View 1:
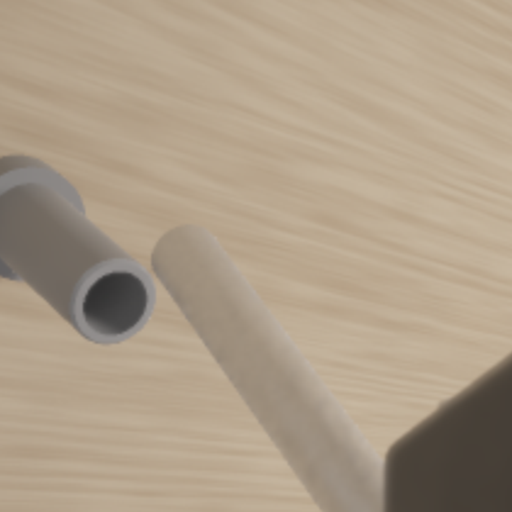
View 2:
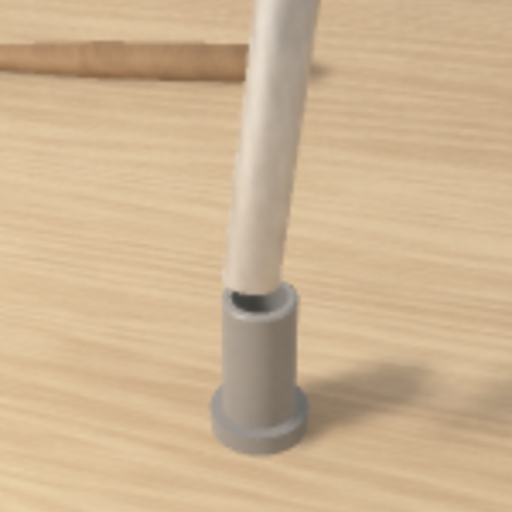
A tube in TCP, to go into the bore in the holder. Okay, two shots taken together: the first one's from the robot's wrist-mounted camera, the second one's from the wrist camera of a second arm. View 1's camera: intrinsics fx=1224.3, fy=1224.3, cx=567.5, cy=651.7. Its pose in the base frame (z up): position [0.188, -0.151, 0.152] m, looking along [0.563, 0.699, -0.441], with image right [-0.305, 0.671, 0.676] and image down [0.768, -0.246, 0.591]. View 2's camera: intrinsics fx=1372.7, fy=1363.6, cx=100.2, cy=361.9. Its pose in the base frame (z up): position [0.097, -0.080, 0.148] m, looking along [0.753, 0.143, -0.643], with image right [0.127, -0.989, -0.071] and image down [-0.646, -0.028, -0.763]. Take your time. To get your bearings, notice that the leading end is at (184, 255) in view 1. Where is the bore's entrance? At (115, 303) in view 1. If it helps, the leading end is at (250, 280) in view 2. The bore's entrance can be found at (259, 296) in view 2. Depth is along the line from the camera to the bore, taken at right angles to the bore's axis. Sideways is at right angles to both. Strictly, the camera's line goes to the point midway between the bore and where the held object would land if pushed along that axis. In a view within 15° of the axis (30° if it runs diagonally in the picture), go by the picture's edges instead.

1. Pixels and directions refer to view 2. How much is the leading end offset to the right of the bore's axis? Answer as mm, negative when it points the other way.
-1.2

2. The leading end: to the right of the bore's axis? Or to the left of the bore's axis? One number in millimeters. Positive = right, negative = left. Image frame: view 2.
-1.2

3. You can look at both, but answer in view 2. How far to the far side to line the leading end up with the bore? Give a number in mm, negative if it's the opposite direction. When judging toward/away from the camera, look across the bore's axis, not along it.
11.4

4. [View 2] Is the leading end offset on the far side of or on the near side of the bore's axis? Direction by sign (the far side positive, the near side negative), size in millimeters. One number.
-11.4

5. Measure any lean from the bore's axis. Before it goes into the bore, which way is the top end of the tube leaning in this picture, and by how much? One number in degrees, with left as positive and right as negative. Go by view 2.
-6°

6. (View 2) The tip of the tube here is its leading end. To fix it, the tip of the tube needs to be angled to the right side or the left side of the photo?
It needs to be angled to the right side.

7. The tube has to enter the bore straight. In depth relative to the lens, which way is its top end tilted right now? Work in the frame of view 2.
Away from the lens

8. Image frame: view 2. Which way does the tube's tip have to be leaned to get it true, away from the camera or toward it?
Away

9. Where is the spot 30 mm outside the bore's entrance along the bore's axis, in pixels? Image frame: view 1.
(256, 431)

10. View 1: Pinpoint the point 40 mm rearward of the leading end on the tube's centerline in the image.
(356, 491)

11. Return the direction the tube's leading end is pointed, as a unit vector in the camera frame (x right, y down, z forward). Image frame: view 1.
[-0.55, -0.71, 0.43]

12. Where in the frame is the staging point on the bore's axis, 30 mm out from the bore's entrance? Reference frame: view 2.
(260, 115)

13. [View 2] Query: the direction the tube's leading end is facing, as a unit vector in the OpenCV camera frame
[-0.05, 0.84, 0.55]

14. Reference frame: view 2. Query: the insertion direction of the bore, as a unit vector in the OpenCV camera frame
[0.07, 0.76, 0.64]

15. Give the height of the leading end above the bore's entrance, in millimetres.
11.4 mm

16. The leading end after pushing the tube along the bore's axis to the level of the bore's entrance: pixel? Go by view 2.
(250, 346)

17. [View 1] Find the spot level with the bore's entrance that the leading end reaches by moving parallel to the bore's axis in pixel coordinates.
(131, 211)

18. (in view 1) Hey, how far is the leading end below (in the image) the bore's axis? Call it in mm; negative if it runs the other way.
-9.5

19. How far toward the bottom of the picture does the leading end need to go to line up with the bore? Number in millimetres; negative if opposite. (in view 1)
9.5
